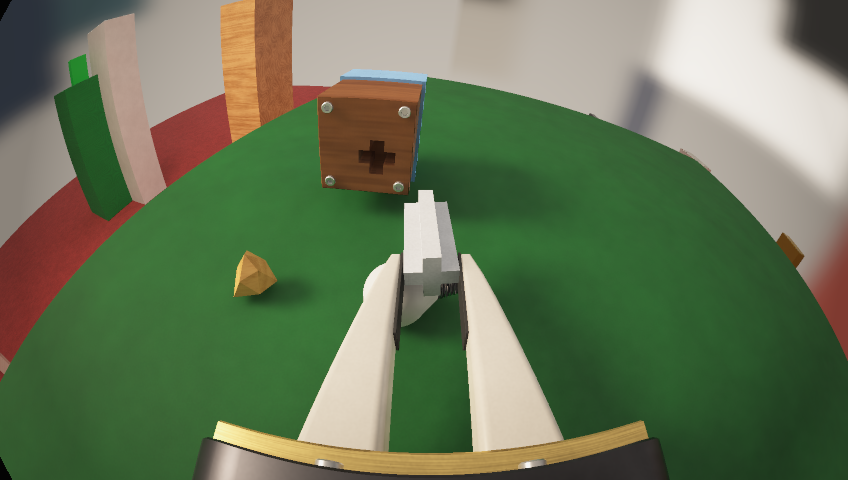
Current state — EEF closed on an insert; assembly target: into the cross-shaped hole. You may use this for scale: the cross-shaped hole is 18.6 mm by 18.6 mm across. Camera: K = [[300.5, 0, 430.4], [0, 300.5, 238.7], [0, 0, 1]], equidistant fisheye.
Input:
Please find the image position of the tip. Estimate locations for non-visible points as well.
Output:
(425, 208)
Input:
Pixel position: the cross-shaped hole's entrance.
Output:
(376, 157)
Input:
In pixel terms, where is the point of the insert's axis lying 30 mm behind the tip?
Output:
(430, 259)
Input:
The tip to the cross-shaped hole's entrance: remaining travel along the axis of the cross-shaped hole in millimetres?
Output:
34.8 mm
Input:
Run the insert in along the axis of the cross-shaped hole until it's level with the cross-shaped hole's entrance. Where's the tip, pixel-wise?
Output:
(427, 169)
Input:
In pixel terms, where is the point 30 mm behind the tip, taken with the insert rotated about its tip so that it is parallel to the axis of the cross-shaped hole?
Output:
(423, 259)
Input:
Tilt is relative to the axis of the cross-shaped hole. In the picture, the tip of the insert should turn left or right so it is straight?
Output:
right
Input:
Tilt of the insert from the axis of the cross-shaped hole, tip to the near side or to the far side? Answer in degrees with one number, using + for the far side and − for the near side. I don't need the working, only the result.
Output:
1
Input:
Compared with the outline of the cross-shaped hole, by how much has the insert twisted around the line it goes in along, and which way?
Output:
Anticlockwise, 7°.
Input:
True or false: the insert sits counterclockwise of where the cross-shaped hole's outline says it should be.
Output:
True.
